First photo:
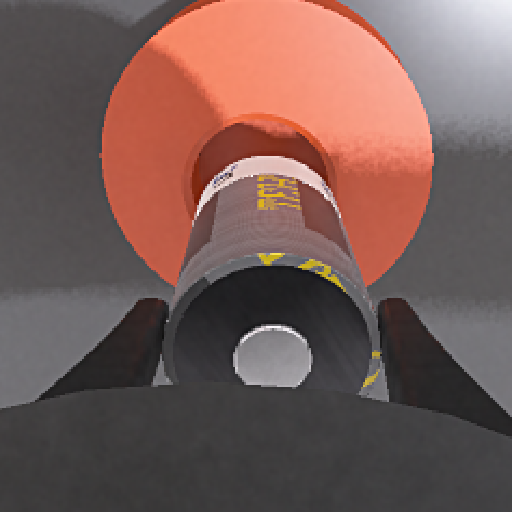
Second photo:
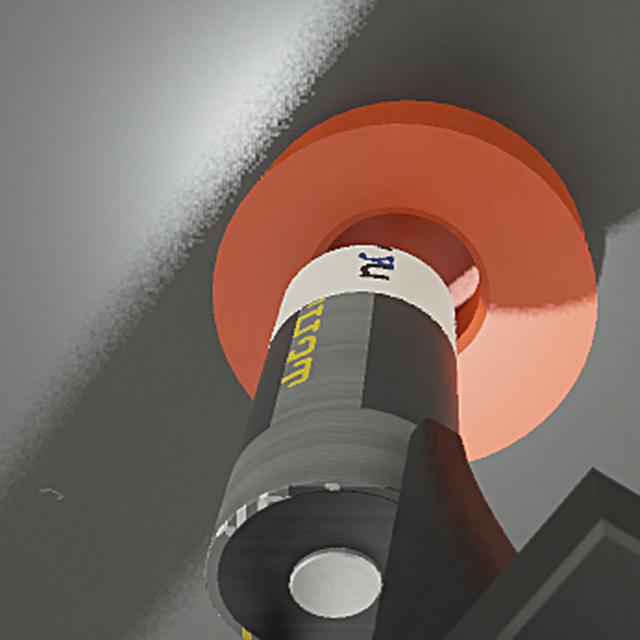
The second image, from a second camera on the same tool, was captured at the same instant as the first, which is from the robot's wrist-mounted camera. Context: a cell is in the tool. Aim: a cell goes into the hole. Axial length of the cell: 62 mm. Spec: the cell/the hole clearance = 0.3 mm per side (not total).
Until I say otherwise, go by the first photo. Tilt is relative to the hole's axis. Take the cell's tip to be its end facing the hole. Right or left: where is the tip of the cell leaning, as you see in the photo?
left
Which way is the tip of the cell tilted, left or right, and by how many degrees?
Left, 2 degrees
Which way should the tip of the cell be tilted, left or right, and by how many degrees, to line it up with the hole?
Right, 2 degrees
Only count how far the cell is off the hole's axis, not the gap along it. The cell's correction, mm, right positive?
-3 mm
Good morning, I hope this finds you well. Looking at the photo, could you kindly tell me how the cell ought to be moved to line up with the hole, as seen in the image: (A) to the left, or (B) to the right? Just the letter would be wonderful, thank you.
A
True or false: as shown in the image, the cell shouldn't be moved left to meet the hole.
False
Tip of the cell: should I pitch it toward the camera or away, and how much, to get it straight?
Toward, 7°
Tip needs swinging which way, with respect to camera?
Toward the camera.
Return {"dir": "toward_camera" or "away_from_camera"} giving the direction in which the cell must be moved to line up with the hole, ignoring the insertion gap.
{"dir": "toward_camera"}
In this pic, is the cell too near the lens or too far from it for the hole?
Too far
